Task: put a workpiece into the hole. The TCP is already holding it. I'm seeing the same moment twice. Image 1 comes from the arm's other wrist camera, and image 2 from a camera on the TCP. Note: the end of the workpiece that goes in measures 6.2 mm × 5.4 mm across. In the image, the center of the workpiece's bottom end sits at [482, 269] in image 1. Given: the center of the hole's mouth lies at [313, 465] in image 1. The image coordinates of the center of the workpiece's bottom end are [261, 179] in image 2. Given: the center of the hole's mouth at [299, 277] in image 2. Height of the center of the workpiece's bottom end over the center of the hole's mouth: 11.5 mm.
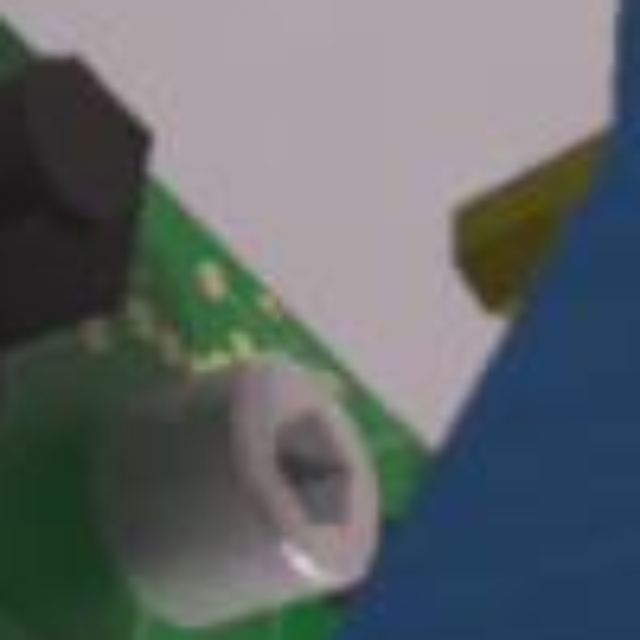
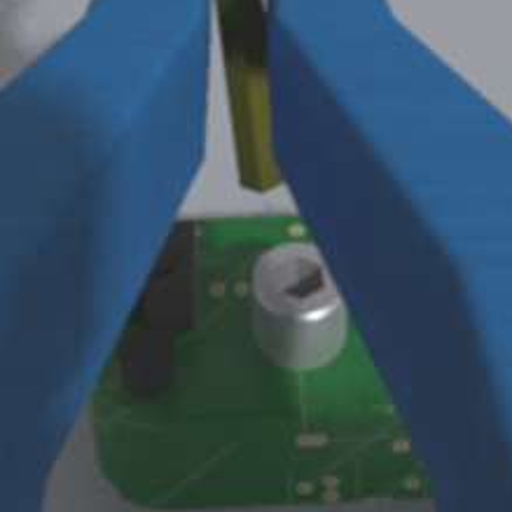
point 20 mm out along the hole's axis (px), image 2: [299, 144]
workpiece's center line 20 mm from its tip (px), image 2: [243, 35]
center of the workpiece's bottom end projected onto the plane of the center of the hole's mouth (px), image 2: [263, 252]
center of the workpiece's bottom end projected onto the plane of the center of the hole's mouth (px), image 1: [267, 348]
